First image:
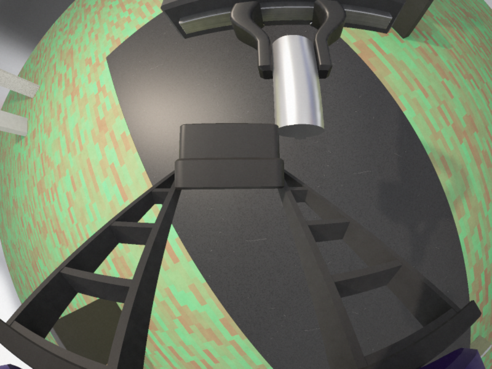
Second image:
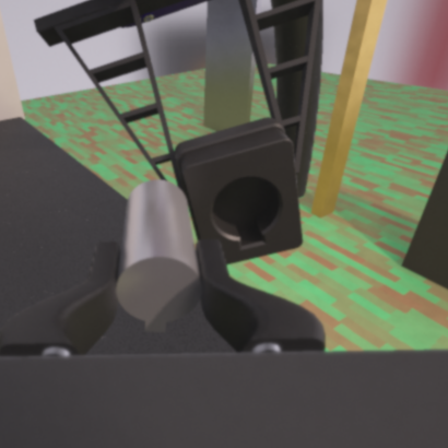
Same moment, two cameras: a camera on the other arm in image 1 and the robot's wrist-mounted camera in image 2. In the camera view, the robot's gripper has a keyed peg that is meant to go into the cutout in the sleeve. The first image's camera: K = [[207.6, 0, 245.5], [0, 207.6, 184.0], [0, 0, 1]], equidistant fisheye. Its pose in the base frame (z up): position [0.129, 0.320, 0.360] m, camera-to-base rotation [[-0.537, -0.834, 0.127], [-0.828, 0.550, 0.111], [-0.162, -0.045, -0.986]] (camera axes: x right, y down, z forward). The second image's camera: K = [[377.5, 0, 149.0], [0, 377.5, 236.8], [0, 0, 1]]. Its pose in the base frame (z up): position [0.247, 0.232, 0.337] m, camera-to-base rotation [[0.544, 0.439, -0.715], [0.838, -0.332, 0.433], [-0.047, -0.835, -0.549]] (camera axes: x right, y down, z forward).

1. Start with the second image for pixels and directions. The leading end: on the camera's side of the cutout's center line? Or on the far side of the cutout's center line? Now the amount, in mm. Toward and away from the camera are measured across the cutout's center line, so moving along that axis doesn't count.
10.9 mm to the camera's side
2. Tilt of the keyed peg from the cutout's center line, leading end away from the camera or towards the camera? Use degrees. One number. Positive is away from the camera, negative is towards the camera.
-1
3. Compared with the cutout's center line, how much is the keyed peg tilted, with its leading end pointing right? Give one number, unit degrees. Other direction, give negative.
1
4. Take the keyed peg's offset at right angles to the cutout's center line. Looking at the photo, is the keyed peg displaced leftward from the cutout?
Yes
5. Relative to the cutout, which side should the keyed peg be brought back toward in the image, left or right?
Right
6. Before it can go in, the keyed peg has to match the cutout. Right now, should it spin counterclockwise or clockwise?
counterclockwise
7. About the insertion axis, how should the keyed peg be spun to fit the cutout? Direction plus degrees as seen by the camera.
CCW 20°
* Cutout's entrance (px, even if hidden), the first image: (229, 136)
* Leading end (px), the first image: (299, 131)
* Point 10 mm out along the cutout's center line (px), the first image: (229, 116)
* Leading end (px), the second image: (156, 207)
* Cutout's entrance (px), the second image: (246, 210)
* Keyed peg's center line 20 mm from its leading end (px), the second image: (157, 237)
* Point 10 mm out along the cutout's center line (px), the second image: (252, 223)
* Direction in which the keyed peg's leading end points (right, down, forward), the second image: [0.01, -0.53, 0.85]
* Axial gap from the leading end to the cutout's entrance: 0.6 mm
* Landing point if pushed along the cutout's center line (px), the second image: (156, 207)
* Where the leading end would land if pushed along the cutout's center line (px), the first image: (299, 132)
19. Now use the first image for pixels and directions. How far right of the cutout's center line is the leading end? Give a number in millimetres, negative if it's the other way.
32.0
